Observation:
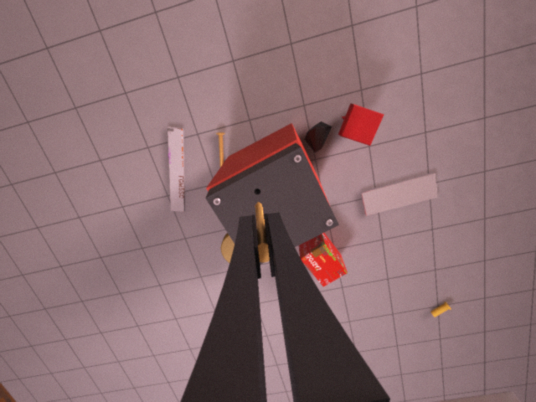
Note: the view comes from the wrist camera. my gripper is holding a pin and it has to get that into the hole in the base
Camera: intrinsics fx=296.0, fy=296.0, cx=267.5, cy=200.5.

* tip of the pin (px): [258, 202]
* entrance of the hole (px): [257, 191]
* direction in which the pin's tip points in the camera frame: [-0.07, -0.37, 0.93]
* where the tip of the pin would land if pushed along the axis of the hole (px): [257, 192]
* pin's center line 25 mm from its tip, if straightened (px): [259, 217]
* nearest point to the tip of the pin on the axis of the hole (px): [258, 201]
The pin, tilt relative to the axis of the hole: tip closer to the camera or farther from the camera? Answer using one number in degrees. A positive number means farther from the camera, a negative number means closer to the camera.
-3
